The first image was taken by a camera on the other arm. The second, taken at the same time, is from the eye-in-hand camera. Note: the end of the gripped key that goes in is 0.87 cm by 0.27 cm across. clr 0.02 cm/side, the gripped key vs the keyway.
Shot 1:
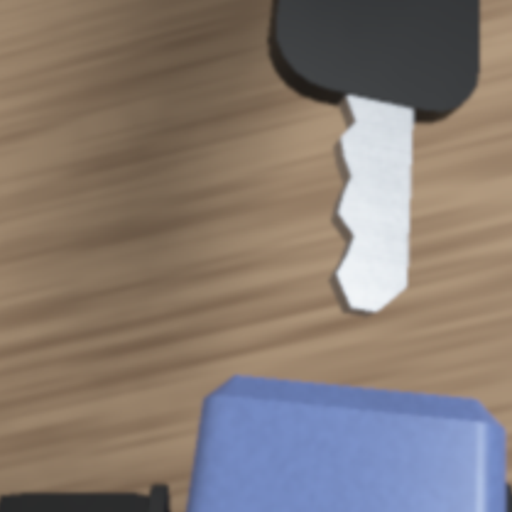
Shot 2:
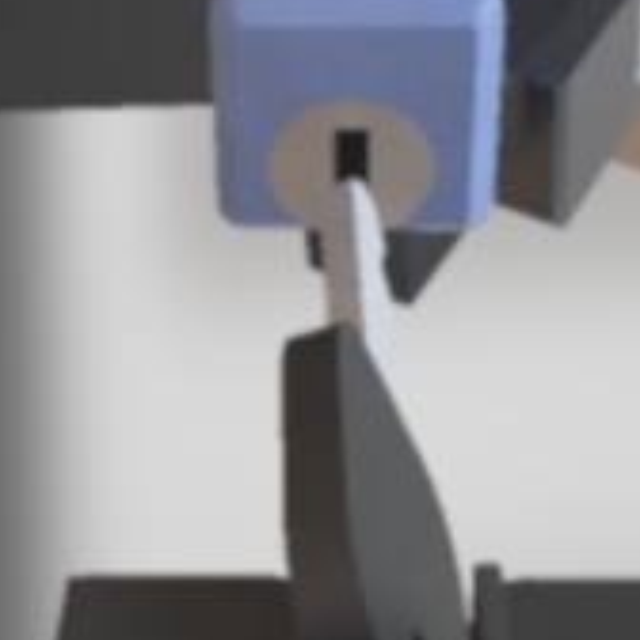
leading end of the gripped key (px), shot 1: (359, 312)
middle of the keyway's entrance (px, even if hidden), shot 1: (309, 409)
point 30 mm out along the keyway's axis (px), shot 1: (337, 128)
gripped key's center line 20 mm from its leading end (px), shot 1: (370, 129)
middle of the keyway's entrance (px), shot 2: (351, 170)
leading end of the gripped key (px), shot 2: (353, 201)
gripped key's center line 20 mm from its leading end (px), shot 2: (368, 383)
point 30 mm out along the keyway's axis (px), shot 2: (353, 426)
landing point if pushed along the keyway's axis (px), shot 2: (352, 132)
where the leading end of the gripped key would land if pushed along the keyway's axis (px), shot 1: (351, 413)
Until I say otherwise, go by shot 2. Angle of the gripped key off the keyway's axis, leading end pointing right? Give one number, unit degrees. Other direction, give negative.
-3
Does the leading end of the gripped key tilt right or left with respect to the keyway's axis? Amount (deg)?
3° left
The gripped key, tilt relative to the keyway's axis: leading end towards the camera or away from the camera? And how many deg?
1° towards
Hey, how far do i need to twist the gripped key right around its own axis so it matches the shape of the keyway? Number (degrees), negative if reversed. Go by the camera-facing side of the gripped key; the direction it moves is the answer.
21
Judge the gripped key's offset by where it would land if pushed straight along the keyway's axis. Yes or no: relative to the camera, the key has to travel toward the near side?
No
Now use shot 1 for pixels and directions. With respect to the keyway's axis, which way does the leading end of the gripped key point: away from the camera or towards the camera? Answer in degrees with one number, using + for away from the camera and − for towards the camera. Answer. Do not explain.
3
